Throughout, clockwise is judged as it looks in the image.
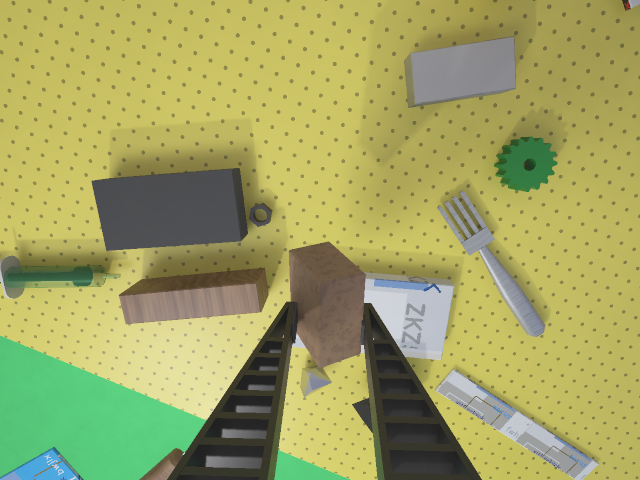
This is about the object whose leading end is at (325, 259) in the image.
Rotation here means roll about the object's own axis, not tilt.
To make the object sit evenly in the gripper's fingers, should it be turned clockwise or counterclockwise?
clockwise

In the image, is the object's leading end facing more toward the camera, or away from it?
toward
